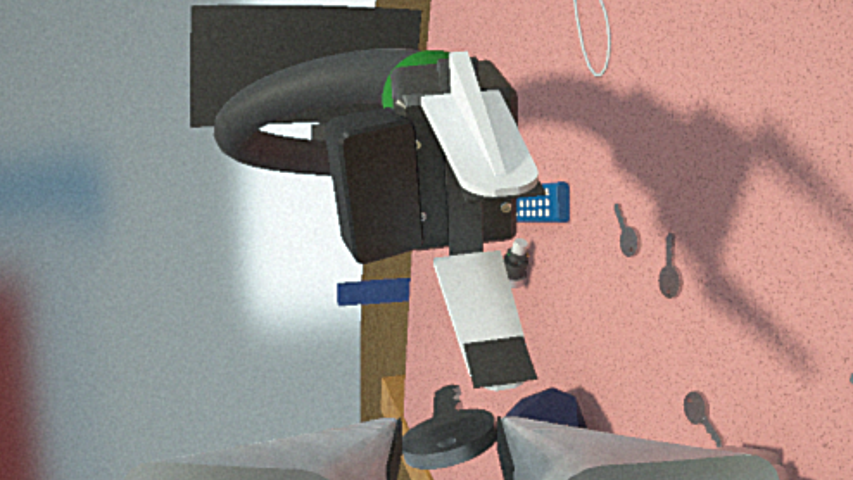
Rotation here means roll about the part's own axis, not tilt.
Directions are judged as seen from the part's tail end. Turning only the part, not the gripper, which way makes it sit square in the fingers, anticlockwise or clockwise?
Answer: clockwise
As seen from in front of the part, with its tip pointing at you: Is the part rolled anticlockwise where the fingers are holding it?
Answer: no
